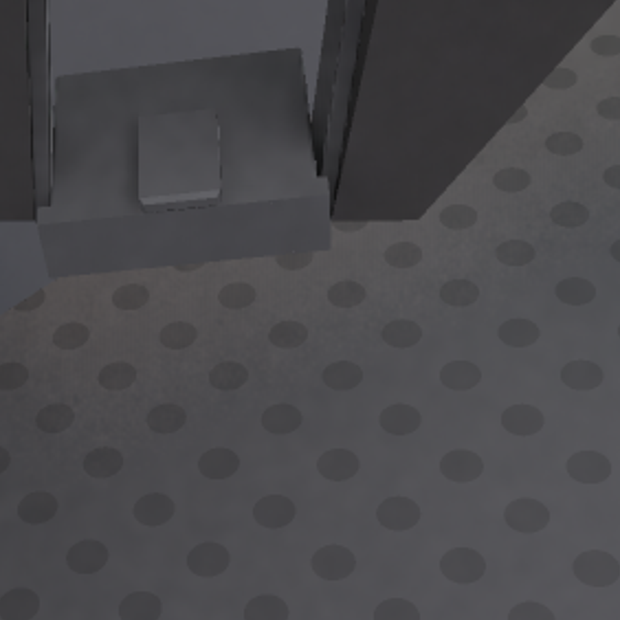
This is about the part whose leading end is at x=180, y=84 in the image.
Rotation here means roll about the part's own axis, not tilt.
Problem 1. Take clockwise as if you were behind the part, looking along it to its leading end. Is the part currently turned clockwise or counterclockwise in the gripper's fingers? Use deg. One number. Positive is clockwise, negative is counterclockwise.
-9

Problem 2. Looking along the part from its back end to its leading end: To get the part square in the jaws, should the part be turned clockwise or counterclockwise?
clockwise

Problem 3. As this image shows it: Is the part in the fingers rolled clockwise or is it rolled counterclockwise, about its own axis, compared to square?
counterclockwise

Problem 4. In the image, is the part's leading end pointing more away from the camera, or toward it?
away
